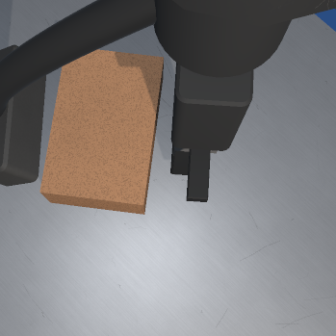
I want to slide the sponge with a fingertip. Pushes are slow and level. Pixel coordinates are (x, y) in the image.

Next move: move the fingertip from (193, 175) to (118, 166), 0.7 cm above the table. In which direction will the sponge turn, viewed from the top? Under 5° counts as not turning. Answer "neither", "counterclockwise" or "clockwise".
clockwise

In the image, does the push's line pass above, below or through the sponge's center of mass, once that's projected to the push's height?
Below it

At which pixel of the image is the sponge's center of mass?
(105, 131)
